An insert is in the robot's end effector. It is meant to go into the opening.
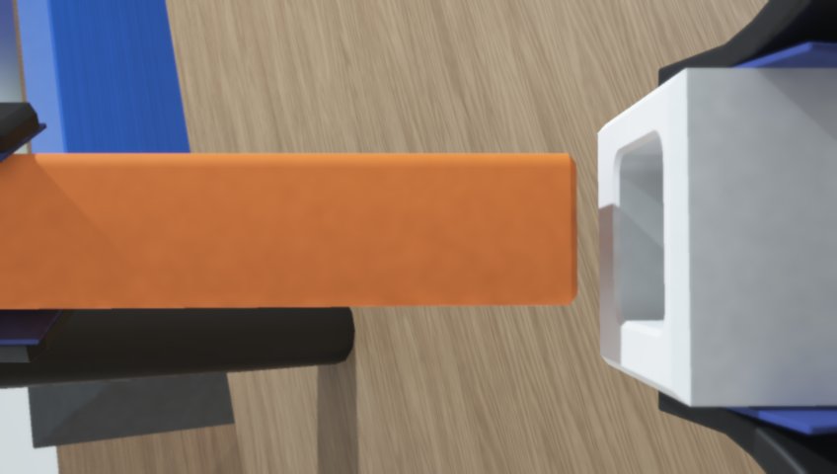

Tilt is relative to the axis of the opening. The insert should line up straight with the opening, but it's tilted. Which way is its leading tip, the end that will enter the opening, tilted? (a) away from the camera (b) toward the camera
a

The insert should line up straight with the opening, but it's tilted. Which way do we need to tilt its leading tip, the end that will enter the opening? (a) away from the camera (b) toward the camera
b

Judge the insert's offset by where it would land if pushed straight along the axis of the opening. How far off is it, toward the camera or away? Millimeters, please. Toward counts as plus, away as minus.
-19.6 mm

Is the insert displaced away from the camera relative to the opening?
Yes

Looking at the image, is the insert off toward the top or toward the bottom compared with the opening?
It's off toward the top of the image.

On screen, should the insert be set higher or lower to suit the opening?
lower

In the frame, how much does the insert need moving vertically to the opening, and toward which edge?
0.7 mm, toward the bottom edge
